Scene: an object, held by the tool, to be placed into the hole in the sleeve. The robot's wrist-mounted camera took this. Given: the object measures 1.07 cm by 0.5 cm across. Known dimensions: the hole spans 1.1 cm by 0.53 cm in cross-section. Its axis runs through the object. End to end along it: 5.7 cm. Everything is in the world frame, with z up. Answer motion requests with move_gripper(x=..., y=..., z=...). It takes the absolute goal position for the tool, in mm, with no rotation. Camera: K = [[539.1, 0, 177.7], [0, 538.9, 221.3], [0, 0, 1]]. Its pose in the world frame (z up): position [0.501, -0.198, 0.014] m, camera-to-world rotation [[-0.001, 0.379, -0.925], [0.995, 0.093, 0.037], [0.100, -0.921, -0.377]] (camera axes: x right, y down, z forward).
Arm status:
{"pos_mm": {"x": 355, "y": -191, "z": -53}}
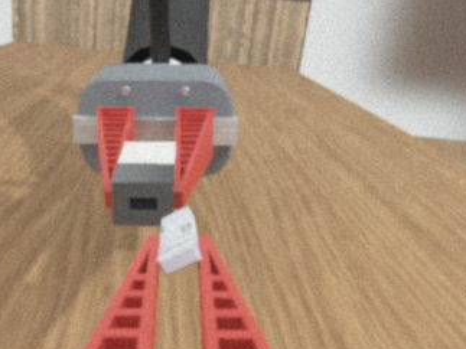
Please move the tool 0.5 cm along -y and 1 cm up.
move_gripper(x=355, y=-196, z=-43)
